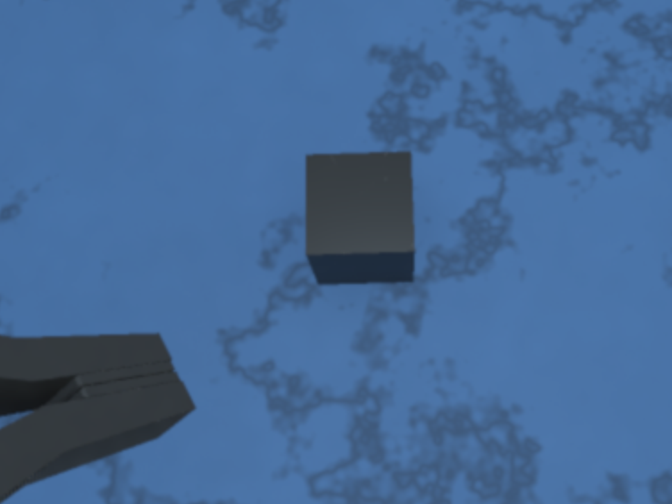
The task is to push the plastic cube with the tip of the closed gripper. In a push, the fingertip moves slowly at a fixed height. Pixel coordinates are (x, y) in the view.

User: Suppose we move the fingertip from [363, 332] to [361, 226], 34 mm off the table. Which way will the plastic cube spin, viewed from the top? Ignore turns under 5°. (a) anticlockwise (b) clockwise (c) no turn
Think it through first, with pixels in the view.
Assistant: In the view, it goes mostly up.
The center of mass is at [362, 221]. Projected to the push's height, it's at [360, 207].
The push's line passes through the center of mass.
Pushing up, through the center of mass, slides it with almost no turn.
Answer: c
